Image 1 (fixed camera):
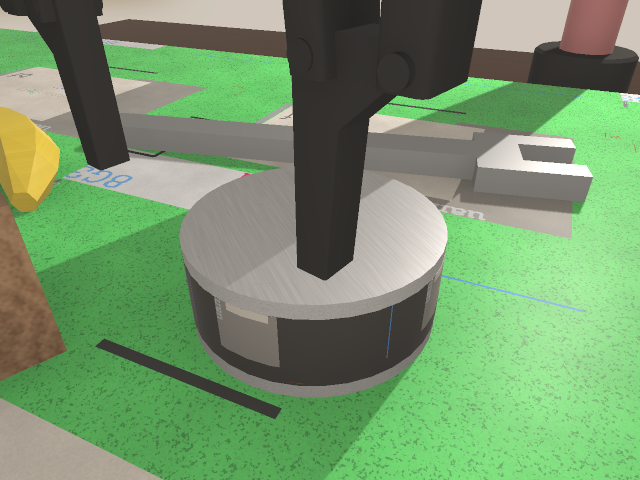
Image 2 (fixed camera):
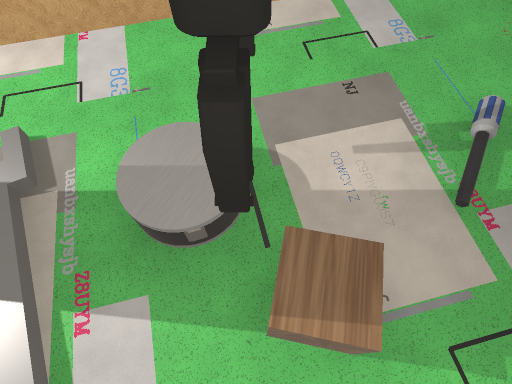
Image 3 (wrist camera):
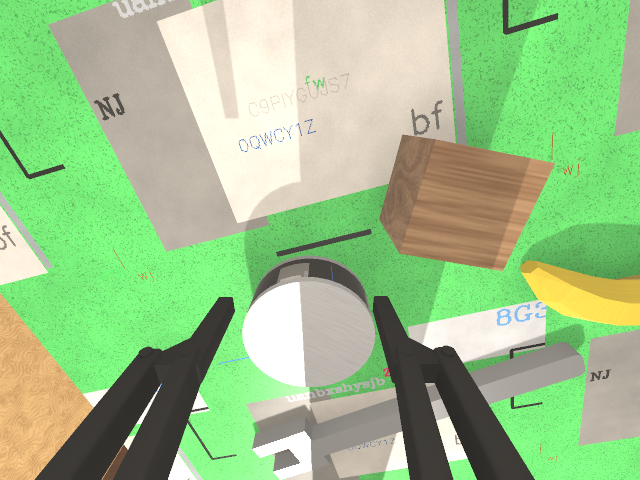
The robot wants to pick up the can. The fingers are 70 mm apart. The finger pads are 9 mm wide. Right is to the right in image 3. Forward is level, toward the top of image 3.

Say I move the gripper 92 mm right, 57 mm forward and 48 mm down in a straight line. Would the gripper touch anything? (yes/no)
yes
